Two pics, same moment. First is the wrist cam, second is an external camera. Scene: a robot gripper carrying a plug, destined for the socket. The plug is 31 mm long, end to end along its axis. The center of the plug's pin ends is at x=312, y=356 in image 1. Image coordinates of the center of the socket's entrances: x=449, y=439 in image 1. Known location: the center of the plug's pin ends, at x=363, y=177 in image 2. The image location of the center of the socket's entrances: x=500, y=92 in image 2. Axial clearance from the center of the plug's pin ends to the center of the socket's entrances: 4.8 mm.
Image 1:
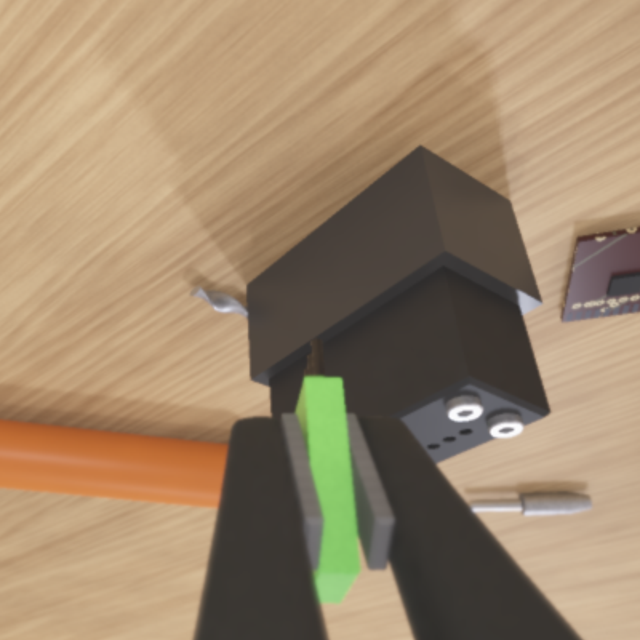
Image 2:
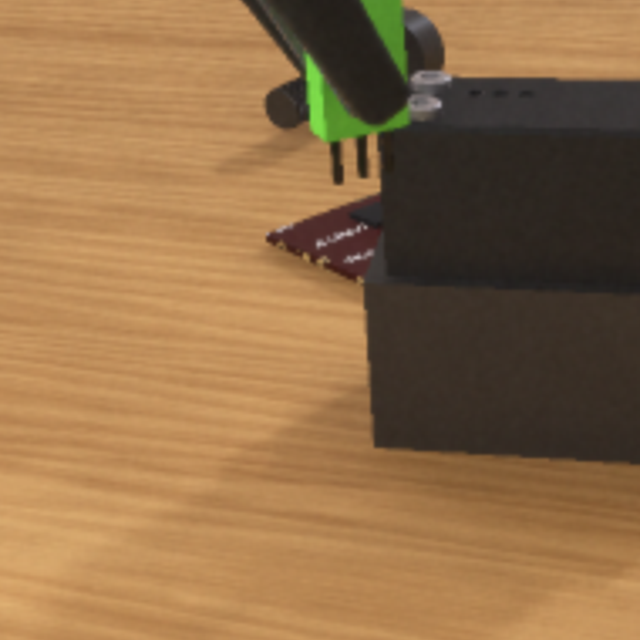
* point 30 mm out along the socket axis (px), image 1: x=486, y=620
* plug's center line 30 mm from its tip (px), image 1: x=330, y=584
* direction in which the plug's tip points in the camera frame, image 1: [0.04, -0.81, 0.58]
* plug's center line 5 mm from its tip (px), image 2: x=361, y=140
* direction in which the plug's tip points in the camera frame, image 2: [0.12, 0.96, 0.26]
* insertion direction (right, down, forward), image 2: [0.11, 0.97, 0.24]
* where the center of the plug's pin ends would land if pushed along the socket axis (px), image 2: x=365, y=211
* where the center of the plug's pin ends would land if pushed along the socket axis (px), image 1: x=309, y=326
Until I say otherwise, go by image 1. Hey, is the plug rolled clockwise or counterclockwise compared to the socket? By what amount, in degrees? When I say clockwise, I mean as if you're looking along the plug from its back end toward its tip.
counterclockwise, 34°
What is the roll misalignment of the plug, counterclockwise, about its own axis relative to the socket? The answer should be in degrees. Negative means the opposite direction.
34
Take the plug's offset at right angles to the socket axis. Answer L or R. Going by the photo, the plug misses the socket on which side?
L
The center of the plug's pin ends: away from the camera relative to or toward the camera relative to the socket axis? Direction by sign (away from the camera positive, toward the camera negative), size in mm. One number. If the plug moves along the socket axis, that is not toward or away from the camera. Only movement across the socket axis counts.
-41.1
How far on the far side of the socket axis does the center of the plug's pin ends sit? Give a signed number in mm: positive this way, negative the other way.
-41.1
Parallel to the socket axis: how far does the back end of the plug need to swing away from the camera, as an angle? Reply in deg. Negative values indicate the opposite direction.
1
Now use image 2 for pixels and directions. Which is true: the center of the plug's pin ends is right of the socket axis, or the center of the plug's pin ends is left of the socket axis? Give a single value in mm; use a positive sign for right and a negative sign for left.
-18.4
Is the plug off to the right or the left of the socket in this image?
The left
